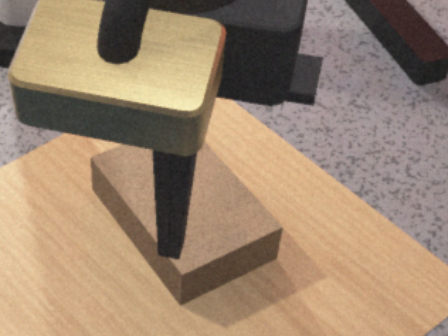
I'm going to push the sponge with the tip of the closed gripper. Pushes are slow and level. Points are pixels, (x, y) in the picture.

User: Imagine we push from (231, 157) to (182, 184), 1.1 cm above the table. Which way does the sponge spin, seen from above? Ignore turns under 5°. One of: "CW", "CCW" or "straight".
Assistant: CCW
